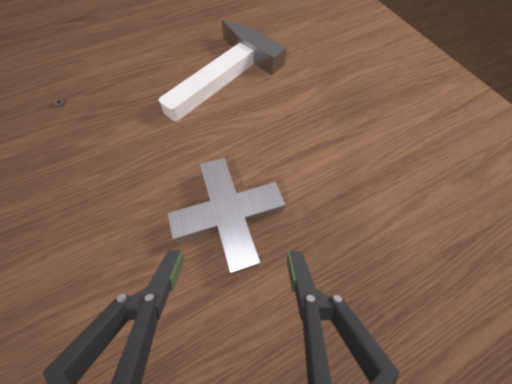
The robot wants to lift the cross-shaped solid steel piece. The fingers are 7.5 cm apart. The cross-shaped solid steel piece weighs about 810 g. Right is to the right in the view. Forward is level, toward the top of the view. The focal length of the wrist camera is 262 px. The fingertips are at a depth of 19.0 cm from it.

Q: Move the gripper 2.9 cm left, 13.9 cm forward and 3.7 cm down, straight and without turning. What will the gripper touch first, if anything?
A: Nothing
